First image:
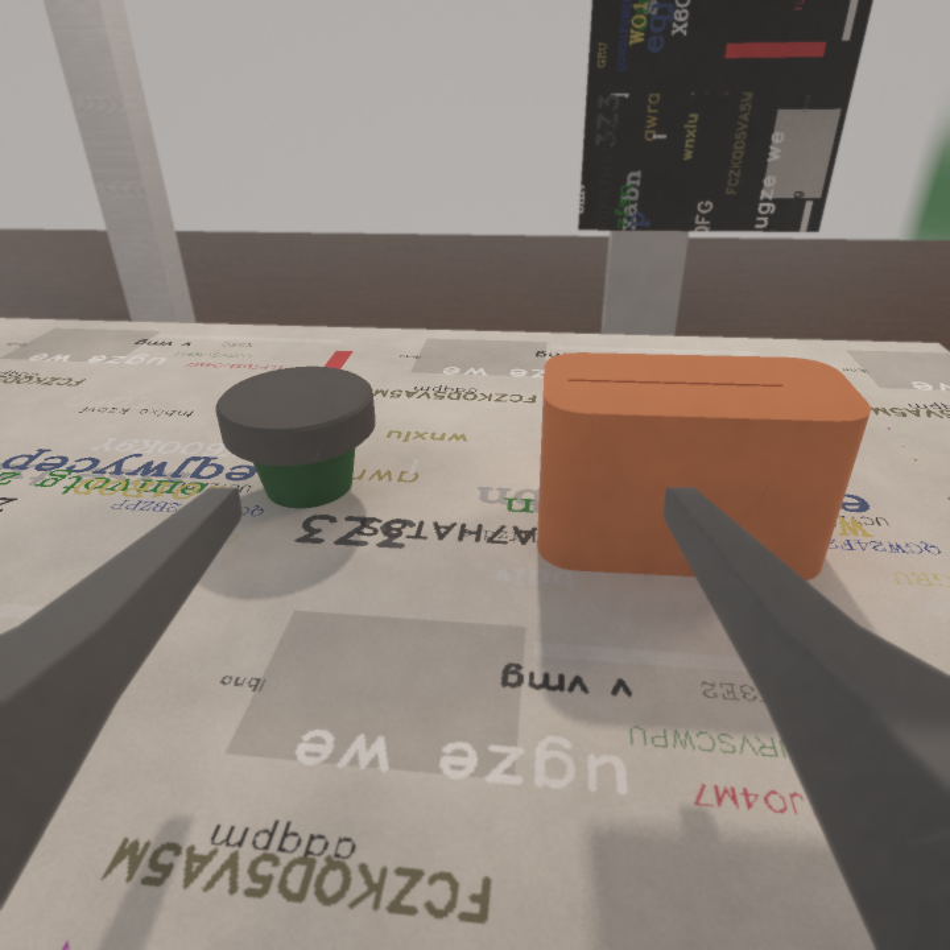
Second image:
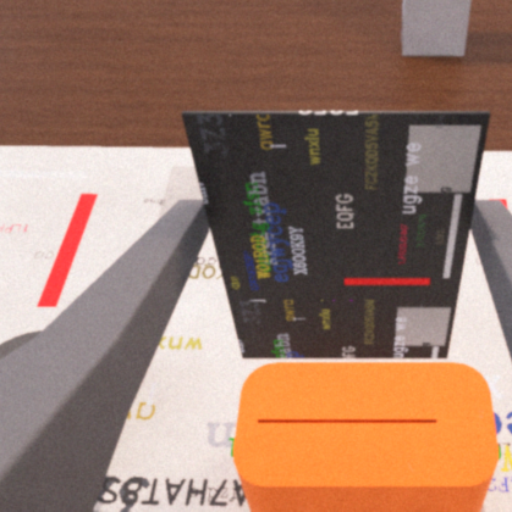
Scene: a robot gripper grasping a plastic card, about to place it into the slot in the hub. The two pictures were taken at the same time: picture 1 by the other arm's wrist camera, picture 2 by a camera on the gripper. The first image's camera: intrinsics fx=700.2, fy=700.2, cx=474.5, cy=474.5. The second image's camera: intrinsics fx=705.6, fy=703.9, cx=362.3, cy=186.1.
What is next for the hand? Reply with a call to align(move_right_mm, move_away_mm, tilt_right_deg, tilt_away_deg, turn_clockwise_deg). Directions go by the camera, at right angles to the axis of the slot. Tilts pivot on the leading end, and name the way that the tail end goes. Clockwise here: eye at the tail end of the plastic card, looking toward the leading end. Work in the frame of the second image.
align(0.0, -0.1, 0, 0, 0)
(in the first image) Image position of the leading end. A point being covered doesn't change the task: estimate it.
(696, 231)
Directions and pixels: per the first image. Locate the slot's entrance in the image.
(674, 382)
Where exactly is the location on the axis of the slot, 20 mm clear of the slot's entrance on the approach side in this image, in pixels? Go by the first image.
(685, 307)
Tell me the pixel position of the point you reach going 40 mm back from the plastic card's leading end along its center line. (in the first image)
(726, 24)
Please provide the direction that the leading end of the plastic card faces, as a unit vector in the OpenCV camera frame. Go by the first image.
[0.01, 0.85, 0.52]
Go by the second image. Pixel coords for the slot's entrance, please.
(347, 421)
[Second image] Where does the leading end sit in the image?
(345, 358)
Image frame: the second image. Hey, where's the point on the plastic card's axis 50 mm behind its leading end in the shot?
(340, 240)
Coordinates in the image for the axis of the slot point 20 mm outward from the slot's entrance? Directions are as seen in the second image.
(346, 390)
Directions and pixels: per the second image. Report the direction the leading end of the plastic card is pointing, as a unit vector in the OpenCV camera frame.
[0.00, 0.68, 0.73]
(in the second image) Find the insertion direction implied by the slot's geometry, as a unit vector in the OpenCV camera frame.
[0.00, 0.68, 0.73]
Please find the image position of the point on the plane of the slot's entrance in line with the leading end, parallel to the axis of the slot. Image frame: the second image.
(347, 420)
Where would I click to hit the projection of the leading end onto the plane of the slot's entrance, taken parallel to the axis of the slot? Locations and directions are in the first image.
(674, 382)
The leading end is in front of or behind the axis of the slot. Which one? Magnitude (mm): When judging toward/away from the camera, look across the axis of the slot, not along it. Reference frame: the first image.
0 mm
